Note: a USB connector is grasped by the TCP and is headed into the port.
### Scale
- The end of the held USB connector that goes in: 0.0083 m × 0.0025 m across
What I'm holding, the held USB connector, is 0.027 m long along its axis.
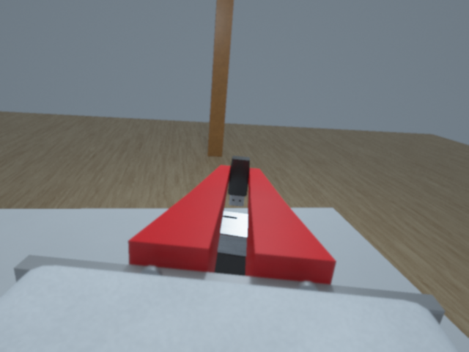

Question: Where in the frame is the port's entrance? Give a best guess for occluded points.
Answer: [230, 217]

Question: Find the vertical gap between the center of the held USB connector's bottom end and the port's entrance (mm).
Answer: 9.7

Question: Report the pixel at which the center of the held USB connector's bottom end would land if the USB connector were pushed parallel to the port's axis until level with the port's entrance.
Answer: [234, 220]

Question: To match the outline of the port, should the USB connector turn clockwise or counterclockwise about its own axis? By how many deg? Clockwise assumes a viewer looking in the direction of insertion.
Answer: Can't tell exactly from this view: probably between 13° clockwise and 19° counterclockwise. A closer look or another angle would help.

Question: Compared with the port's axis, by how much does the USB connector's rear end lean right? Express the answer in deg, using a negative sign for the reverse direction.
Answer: 0

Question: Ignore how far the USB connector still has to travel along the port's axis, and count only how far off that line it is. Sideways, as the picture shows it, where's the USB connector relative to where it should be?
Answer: Too far right

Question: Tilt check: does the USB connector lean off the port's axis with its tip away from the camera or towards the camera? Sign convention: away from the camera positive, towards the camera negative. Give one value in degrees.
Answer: -4

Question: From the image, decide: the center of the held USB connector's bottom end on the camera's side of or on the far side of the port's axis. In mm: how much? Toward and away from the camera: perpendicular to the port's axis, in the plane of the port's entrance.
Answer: 3.6 mm to the camera's side

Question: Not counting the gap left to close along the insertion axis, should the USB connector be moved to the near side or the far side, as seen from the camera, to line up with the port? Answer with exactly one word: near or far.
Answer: far

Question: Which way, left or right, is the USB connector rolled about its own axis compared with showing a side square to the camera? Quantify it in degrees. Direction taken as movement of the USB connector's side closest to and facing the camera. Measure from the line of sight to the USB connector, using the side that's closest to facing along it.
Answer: Hard to tell from this view: probably between 21° left and 10° right. I'd look again from closer, or from another side.
